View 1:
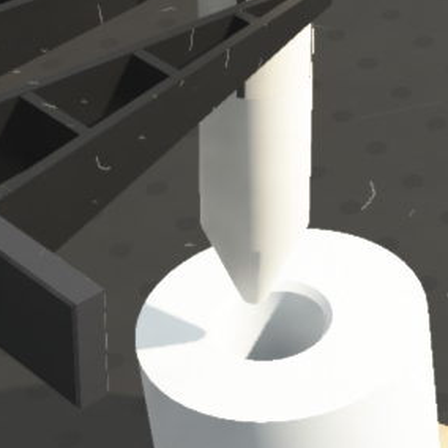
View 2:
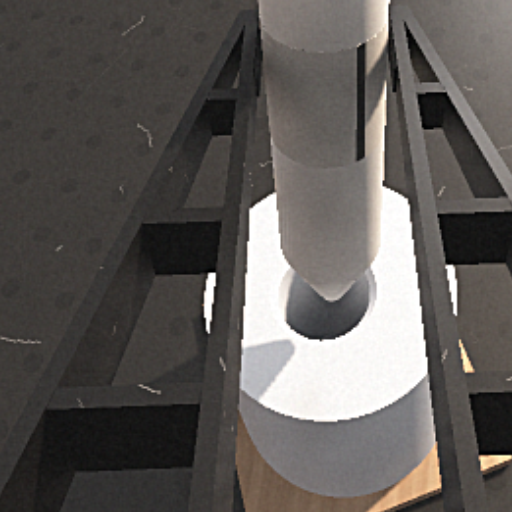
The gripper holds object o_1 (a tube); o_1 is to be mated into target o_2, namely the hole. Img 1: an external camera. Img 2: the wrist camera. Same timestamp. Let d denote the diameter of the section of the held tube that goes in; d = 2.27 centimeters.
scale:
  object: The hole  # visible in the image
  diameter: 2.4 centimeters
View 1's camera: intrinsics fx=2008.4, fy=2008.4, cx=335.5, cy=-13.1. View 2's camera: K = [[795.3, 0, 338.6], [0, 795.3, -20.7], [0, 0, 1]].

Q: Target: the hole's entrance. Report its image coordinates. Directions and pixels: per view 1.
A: (271, 319)
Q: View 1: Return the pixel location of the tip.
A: (253, 295)
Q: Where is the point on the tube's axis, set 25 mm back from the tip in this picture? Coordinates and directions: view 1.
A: (254, 200)
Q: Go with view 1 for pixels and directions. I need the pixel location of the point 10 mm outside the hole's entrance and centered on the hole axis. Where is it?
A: (266, 283)
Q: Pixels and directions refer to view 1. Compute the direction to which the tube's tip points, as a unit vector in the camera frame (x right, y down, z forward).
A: [-0.03, 0.87, 0.49]
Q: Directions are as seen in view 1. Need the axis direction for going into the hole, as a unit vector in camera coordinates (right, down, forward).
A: [0.09, 0.86, 0.51]
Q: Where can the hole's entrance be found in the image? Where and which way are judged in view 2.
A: (323, 290)
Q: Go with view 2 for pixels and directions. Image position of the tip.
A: (331, 290)
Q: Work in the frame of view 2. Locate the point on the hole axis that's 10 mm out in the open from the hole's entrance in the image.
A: (319, 271)
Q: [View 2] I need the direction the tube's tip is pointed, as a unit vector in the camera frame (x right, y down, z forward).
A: [0.01, 0.81, 0.59]
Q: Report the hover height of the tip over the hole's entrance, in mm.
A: 12.2
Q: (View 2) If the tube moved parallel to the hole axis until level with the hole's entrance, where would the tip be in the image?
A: (335, 313)
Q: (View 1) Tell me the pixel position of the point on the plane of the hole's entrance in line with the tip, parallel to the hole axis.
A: (260, 339)
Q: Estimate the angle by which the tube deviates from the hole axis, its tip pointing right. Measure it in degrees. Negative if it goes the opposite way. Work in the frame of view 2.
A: -5
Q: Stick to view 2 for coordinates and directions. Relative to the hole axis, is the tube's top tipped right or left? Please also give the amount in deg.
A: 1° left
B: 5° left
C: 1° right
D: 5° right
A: D
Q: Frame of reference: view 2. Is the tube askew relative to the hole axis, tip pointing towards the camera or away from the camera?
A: towards
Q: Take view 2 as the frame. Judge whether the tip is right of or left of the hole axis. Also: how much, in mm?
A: 2.1 mm right
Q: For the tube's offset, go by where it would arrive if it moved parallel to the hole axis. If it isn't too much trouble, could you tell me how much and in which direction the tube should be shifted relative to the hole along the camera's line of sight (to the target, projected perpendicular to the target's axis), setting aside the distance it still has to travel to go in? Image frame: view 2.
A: 6.6 mm away from the camera
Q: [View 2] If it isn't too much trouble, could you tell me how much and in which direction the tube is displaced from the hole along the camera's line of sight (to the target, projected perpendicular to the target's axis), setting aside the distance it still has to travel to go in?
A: 6.6 mm toward the camera
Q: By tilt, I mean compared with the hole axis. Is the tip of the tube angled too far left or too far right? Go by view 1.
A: Too far left
